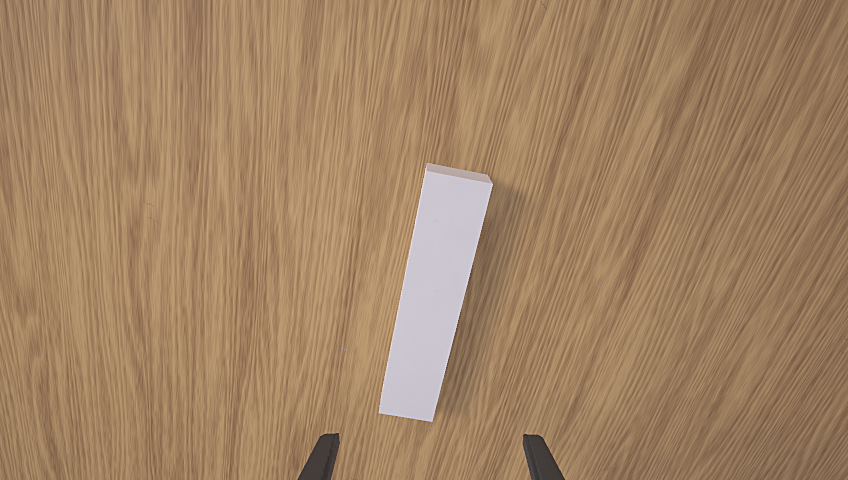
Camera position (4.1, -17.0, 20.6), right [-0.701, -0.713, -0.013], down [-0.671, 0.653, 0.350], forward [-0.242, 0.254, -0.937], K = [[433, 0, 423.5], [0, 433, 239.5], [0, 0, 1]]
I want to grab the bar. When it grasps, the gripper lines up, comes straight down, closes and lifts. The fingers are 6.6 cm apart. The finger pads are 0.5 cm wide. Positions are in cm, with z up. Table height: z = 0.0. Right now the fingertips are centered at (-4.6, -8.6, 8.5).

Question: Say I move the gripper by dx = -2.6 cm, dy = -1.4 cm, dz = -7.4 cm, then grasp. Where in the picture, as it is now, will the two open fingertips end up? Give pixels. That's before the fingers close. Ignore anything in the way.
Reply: (420, 342) and (546, 342)

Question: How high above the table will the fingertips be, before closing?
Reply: 1.1 cm

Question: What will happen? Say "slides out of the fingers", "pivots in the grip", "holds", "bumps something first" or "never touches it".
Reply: bumps something first
